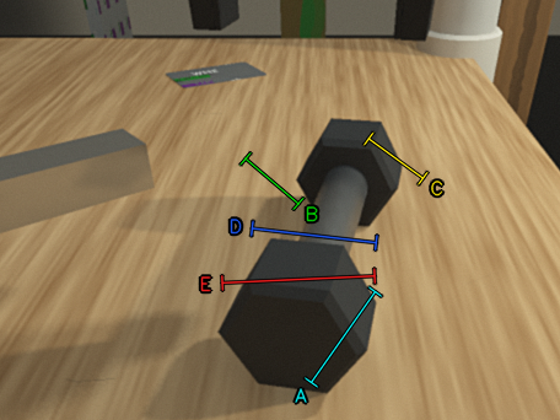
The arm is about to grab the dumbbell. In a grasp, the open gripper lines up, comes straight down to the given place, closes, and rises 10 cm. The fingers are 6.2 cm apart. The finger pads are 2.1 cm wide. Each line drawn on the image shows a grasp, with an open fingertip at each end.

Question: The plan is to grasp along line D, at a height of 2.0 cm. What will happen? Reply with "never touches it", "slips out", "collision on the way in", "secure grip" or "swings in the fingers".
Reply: secure grip
